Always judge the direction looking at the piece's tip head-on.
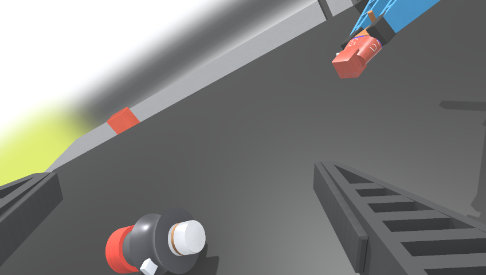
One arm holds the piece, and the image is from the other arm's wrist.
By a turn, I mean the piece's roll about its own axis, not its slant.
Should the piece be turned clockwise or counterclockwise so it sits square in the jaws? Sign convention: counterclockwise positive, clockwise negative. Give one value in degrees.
17
